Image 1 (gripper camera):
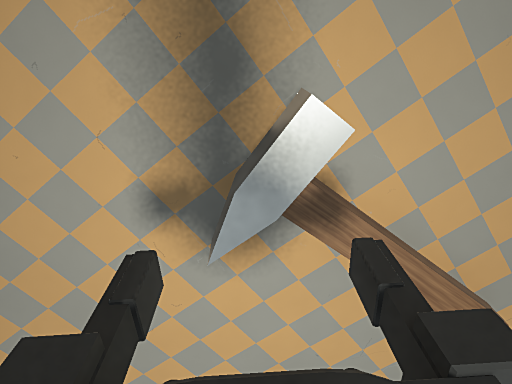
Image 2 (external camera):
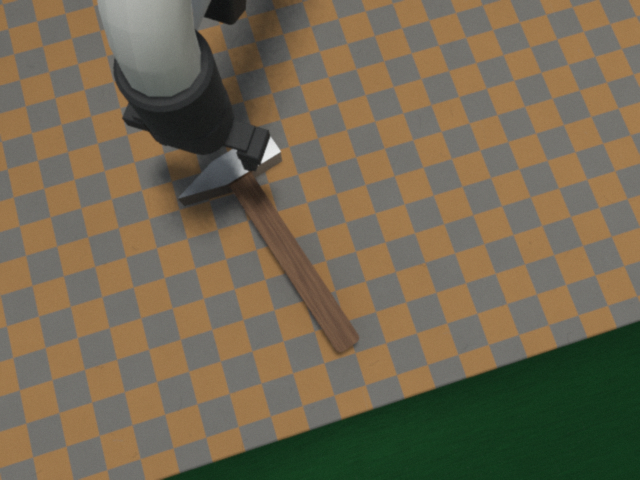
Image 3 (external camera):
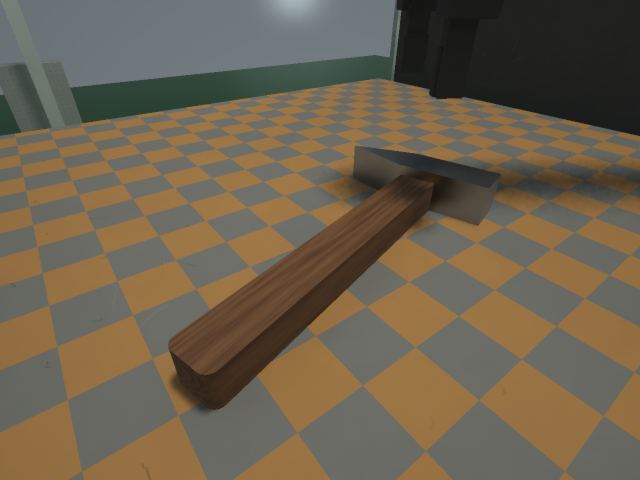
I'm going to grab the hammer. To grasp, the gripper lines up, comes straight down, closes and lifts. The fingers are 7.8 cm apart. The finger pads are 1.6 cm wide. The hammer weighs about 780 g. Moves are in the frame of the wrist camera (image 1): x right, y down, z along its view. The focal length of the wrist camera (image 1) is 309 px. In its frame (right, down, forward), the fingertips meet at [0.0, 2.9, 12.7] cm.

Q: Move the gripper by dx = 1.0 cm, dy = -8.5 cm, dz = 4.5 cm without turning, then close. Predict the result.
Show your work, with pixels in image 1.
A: Open fingertips: [203, 95] and [343, 88]
Their height above the table: 1.3 cm
Way in: clear.
The fingers overlap it by 1.8 cm from their tips.
They meet a corner or a slope.
That's too steep for friction to hold.
Answer: It slips out as the fingers close.

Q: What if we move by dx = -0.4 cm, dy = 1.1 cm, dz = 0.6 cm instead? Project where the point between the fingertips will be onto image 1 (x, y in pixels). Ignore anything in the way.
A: [247, 284]

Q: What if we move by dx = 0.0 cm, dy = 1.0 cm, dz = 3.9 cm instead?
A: [255, 265]

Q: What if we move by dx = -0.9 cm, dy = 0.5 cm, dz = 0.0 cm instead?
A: [234, 273]

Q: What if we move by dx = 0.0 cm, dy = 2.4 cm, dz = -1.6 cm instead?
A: [255, 340]
